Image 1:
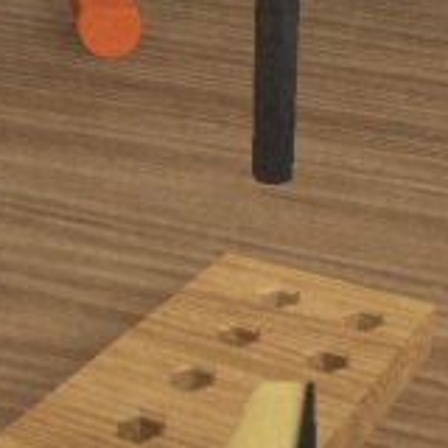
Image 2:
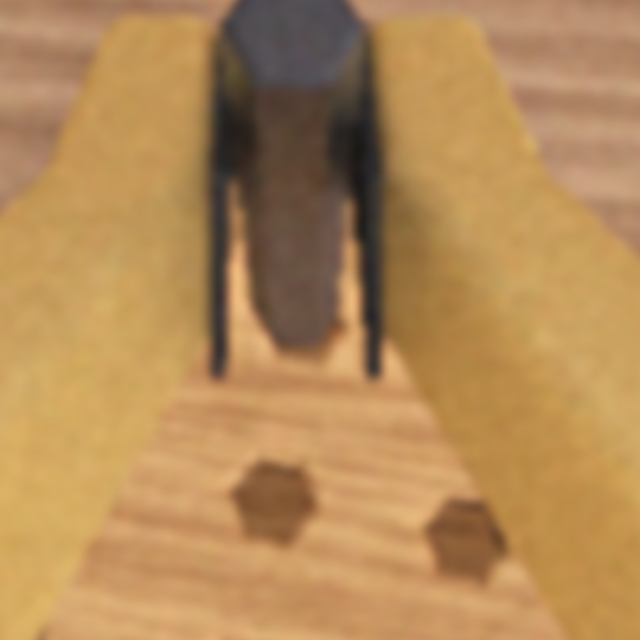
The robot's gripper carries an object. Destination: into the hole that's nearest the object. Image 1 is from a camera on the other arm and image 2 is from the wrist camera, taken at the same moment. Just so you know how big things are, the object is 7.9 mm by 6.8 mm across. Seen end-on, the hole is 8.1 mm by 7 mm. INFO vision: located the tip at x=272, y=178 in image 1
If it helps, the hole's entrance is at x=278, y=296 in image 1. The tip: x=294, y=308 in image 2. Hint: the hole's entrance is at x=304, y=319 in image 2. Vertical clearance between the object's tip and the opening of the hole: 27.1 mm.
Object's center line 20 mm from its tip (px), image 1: x=275, y=74
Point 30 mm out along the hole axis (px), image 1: x=283, y=156
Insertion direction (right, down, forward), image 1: [-0.07, 0.86, 0.50]
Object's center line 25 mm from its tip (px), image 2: x=294, y=246
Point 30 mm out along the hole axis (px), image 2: x=304, y=253
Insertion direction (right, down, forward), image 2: [0.01, 0.35, 0.94]
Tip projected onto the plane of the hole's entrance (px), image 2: x=295, y=361
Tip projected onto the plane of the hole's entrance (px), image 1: x=268, y=304
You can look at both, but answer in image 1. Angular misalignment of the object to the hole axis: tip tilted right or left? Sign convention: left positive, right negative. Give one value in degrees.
0
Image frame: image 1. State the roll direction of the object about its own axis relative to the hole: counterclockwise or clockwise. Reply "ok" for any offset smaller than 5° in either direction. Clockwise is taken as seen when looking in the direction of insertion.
Counterclockwise
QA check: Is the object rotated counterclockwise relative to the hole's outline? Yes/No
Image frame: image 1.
Yes
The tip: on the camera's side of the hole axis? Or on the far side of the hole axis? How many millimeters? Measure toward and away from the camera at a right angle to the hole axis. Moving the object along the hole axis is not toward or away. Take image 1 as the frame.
3.7 mm to the camera's side
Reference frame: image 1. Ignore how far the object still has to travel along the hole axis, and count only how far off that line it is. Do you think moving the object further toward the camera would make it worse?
Yes
